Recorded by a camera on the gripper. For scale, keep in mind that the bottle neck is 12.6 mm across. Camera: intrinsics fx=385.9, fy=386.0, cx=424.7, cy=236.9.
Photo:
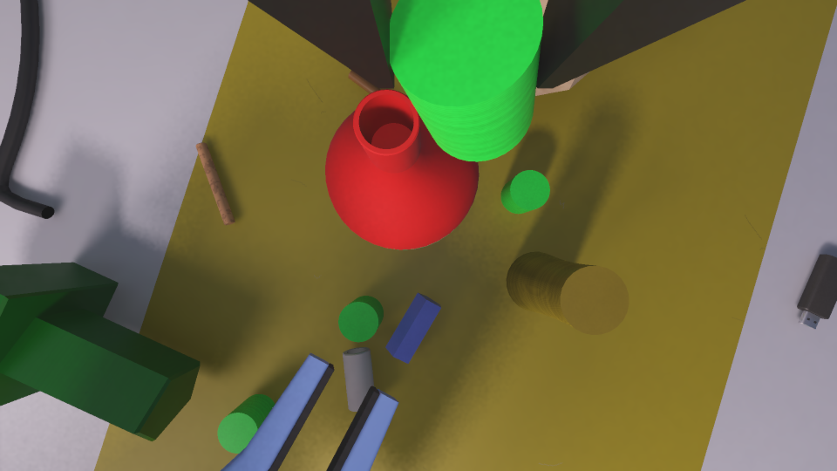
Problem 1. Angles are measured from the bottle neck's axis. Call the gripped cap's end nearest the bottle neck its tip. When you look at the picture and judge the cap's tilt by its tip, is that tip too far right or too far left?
The tip is too far right.

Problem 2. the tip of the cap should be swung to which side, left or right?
left

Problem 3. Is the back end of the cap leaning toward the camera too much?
No

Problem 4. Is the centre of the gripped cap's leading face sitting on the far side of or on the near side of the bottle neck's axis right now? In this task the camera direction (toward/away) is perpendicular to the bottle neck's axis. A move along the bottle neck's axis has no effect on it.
far side

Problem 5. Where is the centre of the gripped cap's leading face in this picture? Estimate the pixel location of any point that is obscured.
(478, 110)

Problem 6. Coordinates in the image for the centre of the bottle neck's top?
(386, 121)

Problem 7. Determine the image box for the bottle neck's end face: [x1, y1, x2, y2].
[352, 88, 419, 155]

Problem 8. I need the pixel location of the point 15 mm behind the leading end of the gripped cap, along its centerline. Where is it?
(468, 64)

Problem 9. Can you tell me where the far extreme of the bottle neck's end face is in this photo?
(387, 88)

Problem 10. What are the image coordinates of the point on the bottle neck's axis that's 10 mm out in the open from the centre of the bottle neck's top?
(380, 101)

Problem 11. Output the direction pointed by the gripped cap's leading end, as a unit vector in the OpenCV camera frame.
[0.23, 0.09, 0.97]

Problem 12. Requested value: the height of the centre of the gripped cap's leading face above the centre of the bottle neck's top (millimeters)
5.5

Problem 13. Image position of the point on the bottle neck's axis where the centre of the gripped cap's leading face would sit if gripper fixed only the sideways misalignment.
(383, 111)

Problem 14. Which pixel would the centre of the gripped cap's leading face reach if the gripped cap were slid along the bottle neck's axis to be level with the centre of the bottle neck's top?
(474, 120)

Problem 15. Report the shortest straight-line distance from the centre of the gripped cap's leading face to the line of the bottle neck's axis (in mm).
16.5
